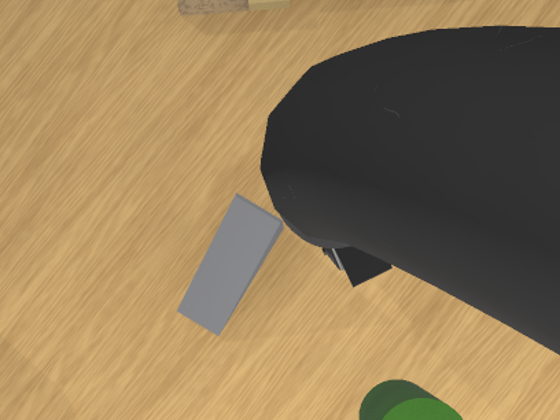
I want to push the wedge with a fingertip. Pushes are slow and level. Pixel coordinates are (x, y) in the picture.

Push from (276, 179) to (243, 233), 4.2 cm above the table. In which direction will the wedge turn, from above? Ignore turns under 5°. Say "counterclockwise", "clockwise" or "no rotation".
no rotation
